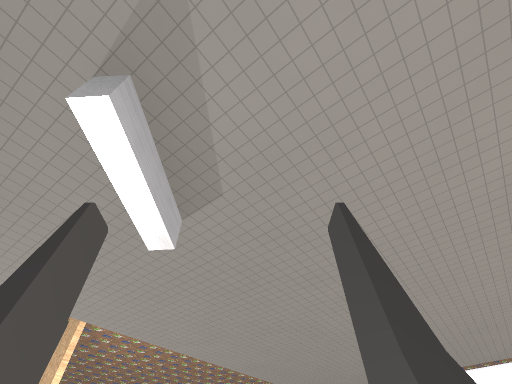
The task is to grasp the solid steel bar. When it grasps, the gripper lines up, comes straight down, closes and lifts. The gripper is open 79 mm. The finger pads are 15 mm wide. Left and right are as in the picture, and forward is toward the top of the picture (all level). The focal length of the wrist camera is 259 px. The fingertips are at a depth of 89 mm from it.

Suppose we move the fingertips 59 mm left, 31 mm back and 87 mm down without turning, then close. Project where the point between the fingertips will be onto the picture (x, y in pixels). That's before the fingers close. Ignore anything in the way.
(145, 153)

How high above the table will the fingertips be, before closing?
11 mm

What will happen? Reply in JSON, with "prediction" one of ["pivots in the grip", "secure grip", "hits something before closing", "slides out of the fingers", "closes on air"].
{"prediction": "secure grip"}

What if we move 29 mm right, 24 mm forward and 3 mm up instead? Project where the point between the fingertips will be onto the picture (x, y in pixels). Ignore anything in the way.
(313, 160)

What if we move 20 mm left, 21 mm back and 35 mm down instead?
(187, 193)

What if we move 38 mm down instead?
(225, 153)

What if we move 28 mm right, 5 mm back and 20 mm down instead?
(291, 186)

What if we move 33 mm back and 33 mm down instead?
(229, 212)

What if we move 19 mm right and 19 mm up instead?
(278, 261)

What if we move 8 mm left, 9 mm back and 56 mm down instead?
(214, 149)
